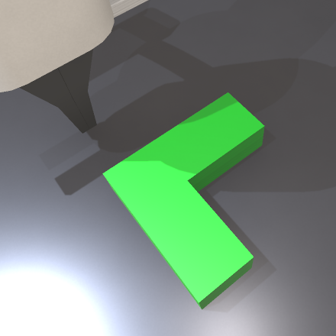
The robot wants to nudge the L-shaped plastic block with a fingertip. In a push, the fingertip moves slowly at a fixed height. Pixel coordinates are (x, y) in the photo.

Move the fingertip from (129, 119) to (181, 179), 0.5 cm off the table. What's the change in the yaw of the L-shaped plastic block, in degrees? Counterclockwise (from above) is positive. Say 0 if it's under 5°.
0
